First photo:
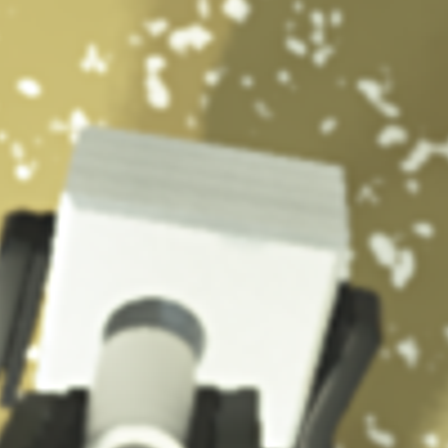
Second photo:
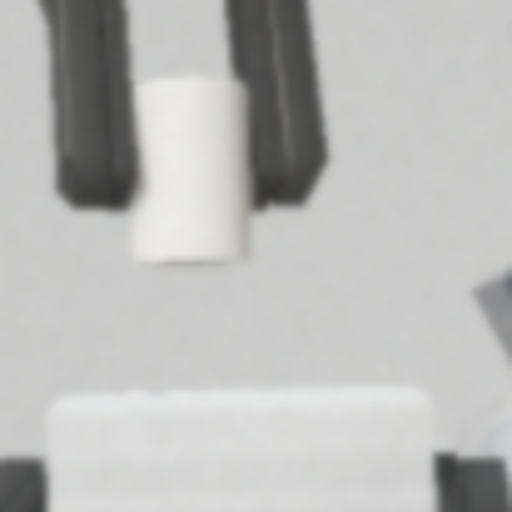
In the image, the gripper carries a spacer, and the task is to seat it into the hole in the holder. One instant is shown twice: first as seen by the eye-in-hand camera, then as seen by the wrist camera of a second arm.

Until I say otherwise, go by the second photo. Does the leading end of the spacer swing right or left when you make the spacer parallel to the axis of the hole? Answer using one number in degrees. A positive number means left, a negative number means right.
0
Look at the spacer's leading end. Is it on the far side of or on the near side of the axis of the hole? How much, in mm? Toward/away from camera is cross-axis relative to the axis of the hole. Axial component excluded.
4 mm to the far side
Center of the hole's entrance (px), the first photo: (153, 340)
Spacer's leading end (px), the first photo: (146, 370)
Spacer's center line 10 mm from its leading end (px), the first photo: (139, 436)
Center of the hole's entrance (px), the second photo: (203, 391)
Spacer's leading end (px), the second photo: (192, 262)
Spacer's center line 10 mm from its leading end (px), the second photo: (190, 142)
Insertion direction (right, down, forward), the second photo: [0.02, 1.00, 0.06]
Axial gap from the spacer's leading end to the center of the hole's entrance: 11 mm
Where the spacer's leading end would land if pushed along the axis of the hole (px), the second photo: (195, 391)
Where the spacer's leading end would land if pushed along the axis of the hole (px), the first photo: (152, 308)
